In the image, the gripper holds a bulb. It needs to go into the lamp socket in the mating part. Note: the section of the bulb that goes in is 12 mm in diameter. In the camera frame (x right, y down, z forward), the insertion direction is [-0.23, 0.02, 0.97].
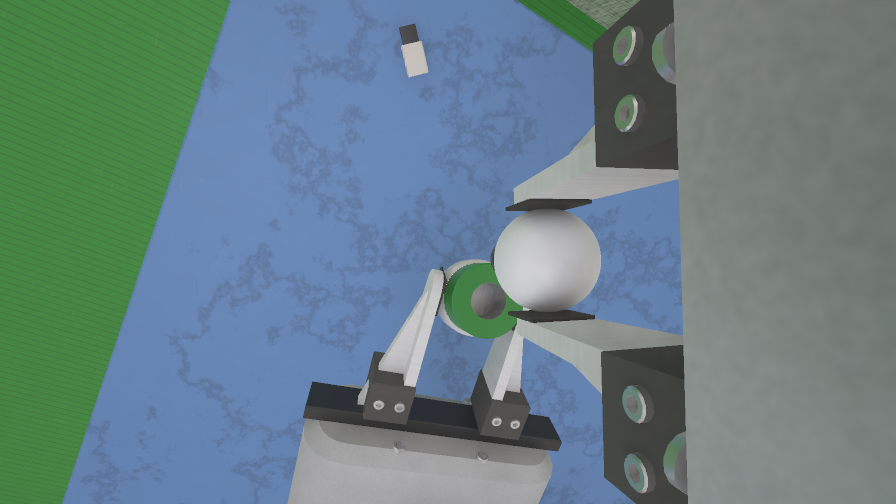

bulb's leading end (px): (508, 258)
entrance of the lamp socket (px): (488, 300)
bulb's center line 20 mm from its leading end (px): (535, 259)
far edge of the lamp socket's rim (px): (506, 302)
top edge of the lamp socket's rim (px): (490, 282)
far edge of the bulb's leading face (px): (526, 260)
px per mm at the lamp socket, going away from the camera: 2.7
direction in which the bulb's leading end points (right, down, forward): [-0.19, -0.01, 0.98]
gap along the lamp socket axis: 0.0242 m
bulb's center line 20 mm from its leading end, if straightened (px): (537, 257)
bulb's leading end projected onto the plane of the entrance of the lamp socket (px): (483, 259)
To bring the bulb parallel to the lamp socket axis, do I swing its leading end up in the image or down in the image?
down
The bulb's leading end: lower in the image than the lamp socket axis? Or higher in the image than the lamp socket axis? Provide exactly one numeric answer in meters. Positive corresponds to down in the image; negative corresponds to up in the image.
-0.0144
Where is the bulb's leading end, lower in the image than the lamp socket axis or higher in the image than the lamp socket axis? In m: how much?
0.0144 m higher
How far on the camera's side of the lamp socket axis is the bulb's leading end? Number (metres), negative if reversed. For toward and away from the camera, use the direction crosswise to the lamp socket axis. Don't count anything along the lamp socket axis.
0.0036
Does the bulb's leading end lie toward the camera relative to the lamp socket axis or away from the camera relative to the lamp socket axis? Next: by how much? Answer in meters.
0.0036 m toward
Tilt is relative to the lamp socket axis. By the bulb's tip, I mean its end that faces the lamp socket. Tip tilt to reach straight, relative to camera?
2° toward the camera.
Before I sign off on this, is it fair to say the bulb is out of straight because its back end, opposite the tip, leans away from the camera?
No
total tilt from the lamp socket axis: 3°
